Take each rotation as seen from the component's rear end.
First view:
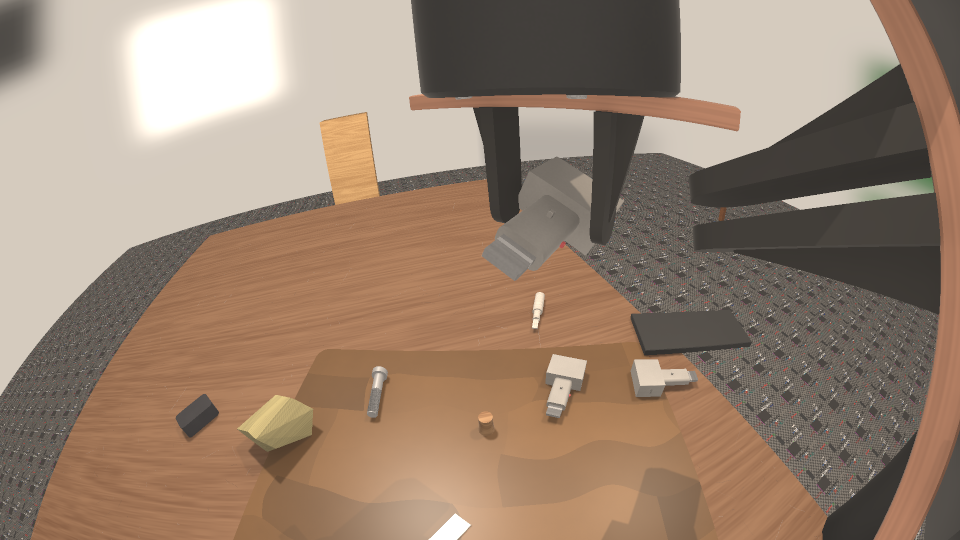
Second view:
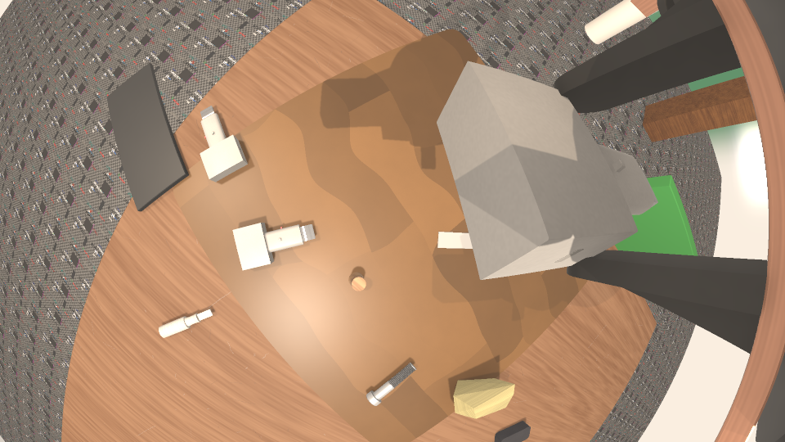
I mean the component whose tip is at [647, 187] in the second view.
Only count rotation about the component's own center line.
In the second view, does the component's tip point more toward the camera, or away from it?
away
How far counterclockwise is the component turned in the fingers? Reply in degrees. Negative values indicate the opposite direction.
26.1
